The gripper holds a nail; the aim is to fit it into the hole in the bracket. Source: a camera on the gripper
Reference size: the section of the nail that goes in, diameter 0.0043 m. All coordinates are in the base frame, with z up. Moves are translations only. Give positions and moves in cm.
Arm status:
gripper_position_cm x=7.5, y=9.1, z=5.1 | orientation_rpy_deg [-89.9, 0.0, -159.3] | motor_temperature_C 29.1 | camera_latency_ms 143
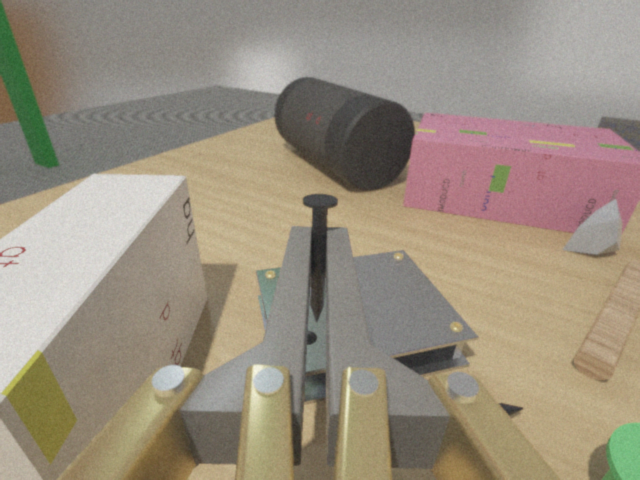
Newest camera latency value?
143 ms

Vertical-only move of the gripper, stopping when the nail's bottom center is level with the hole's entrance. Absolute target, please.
x=7.5, y=9.1, z=4.0
